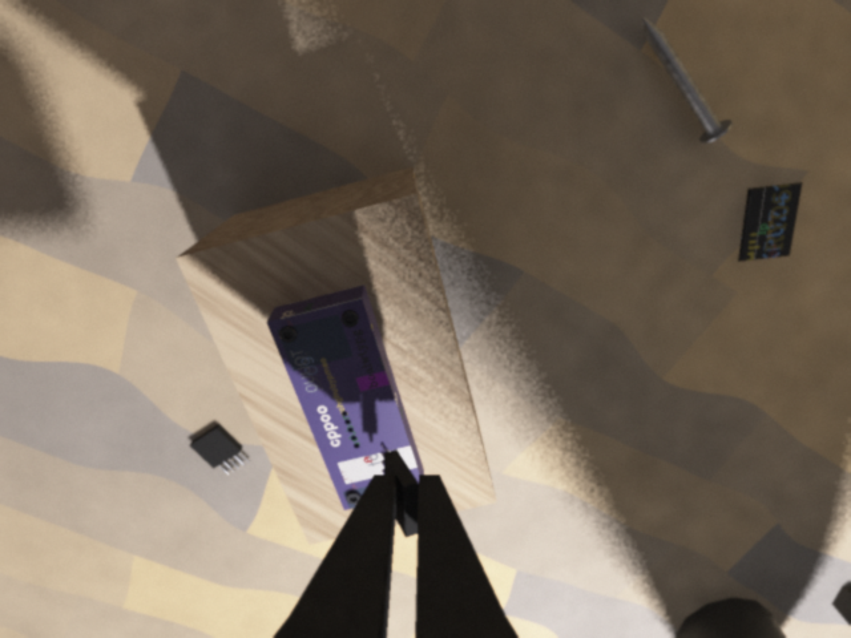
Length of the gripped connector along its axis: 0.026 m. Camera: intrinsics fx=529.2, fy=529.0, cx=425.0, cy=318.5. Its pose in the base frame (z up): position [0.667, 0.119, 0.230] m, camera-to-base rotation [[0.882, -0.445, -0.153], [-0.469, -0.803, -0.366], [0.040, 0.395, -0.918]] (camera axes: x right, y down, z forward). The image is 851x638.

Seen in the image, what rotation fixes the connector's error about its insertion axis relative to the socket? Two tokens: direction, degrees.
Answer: anticlockwise 13.6

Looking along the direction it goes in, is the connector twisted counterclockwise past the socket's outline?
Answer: No.

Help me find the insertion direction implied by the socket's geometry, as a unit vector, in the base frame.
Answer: [0.00, 0.00, -1.00]

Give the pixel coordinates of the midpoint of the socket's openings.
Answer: (350, 430)

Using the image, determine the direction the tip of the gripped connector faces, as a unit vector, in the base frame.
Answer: [-0.34, 0.11, -0.93]

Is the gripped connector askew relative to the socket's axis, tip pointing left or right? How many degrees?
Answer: 19.9 deg left

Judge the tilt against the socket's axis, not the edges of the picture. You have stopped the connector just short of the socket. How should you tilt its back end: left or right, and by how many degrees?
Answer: Left, 19.9°

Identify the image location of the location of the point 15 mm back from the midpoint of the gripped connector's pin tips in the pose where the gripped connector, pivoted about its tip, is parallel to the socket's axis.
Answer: (381, 493)

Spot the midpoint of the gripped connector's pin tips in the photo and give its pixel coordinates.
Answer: (383, 461)

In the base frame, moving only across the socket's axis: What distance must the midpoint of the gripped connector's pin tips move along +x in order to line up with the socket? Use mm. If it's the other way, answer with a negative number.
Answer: -7.9

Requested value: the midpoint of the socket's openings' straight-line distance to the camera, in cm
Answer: 18.9 cm

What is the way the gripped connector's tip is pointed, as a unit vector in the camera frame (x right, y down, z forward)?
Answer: [-0.39, -0.31, 0.87]

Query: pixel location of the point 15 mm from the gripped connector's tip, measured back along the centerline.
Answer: (398, 488)

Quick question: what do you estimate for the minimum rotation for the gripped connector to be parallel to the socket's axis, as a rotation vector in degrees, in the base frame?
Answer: [-7, -20, 0]

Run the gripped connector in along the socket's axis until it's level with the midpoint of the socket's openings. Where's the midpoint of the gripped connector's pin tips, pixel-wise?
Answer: (384, 440)

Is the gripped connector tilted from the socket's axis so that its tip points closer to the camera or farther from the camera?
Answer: farther

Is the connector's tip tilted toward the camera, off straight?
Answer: No.

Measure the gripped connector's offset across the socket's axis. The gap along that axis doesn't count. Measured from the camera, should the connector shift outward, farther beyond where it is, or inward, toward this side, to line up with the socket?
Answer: Inward

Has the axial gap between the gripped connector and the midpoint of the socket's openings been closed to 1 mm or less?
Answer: no
